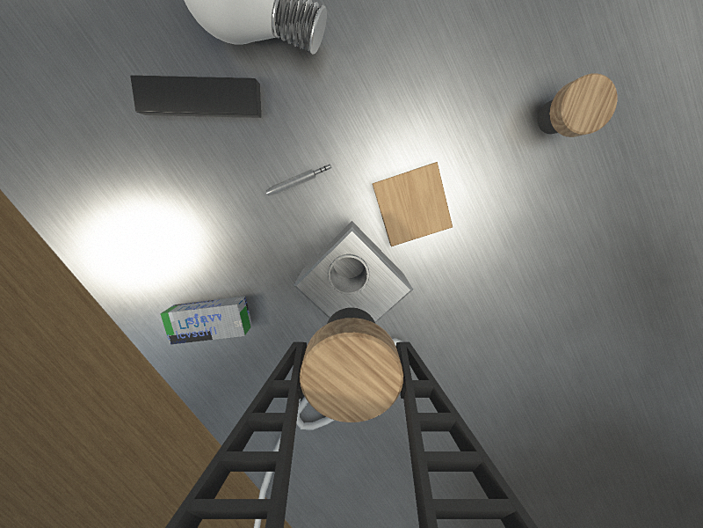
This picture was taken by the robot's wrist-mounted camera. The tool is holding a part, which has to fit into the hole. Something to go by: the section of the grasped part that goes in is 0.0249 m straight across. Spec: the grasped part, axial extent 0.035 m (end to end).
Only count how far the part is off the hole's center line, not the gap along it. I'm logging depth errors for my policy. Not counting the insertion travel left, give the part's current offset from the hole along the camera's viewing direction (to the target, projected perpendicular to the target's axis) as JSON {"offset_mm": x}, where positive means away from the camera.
{"offset_mm": 4}
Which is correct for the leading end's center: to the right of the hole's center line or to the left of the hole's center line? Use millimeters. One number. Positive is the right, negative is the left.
2
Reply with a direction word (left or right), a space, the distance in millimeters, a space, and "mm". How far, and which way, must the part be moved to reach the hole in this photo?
left 2 mm
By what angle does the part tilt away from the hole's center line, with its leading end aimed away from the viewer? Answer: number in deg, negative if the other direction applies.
0.0
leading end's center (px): (351,331)
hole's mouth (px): (348,275)
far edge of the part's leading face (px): (350,354)
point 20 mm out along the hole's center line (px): (348,284)
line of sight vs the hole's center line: 16.7°
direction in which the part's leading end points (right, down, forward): [-0.01, -0.25, 0.97]
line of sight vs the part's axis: 27.4°
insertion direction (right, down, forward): [0.00, -0.25, 0.97]
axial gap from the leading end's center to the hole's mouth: 74 mm
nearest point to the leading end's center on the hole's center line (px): (347,322)
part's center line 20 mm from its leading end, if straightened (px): (351,356)
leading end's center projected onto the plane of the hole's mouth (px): (351,281)
